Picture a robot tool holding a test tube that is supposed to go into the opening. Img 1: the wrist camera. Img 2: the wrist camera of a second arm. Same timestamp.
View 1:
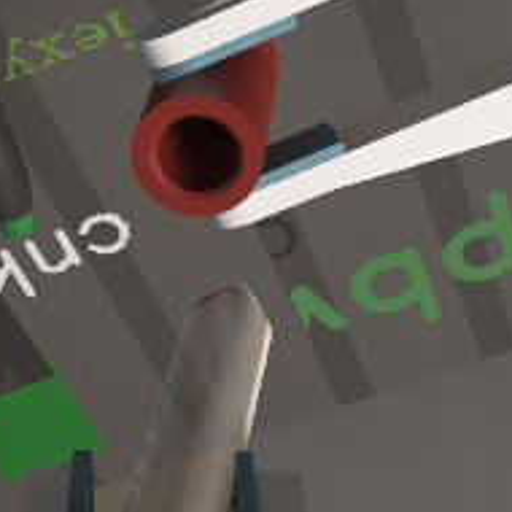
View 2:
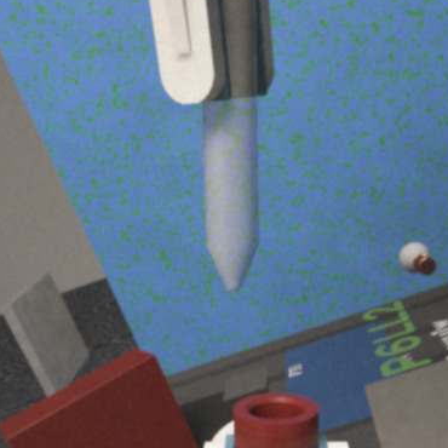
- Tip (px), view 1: [238, 290]
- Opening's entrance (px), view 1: [196, 157]
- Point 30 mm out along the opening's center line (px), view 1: [168, 258]
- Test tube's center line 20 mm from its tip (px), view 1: [213, 382]
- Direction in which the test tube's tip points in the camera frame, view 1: [0.19, -0.46, 0.87]
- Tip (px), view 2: [233, 289]
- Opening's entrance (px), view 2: [276, 407]
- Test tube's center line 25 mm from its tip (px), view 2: [231, 159]
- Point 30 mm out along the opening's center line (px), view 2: [276, 269]
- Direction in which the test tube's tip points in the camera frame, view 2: [0.01, 0.99, 0.17]
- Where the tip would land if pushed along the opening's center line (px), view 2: [235, 417]
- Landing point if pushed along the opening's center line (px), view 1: [255, 197]

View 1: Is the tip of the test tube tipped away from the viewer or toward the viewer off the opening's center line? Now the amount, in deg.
2 degrees toward

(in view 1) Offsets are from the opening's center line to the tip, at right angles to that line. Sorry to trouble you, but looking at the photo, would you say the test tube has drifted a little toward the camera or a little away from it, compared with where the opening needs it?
away

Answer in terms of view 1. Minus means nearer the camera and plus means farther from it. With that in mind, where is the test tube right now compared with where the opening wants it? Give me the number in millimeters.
+4.0 mm

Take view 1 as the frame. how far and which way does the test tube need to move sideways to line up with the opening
9.2 mm left

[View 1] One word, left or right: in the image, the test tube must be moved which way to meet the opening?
left
